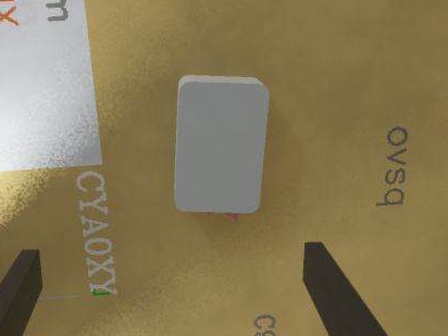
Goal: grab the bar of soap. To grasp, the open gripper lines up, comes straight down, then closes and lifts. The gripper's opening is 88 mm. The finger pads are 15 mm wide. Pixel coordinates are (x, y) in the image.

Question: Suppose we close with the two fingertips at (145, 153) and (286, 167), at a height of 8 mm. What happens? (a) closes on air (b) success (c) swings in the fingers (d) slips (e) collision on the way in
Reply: b
